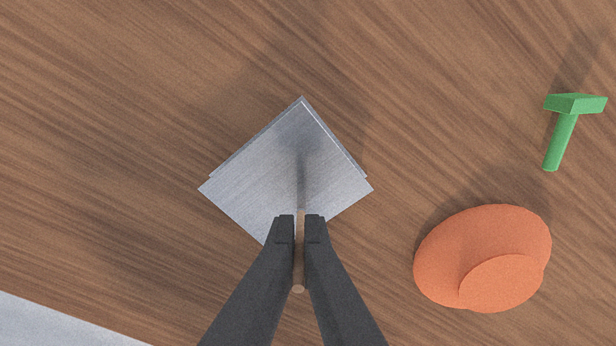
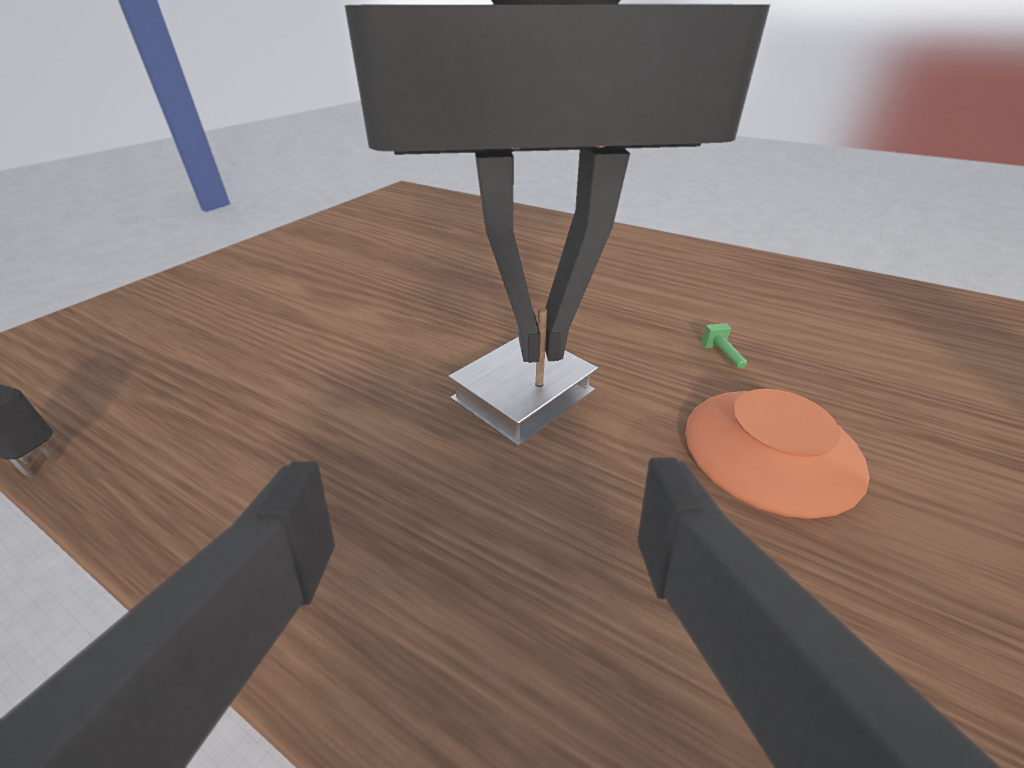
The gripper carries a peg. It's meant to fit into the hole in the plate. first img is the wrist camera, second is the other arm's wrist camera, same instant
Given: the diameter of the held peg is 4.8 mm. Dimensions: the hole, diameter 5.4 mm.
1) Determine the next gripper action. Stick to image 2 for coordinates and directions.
It's lined up and straight, so guide it straight in.
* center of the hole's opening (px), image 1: x=301, y=212
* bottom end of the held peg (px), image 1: x=301, y=213
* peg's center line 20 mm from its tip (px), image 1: x=300, y=237
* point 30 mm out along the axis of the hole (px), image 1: x=299, y=249
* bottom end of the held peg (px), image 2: x=539, y=382
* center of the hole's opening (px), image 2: x=539, y=384
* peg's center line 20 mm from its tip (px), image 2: x=540, y=355
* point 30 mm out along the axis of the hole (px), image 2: x=541, y=343
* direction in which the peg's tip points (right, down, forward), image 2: [0.00, 0.78, 0.62]
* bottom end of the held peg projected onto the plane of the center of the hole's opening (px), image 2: x=539, y=384
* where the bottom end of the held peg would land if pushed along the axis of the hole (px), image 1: x=301, y=212
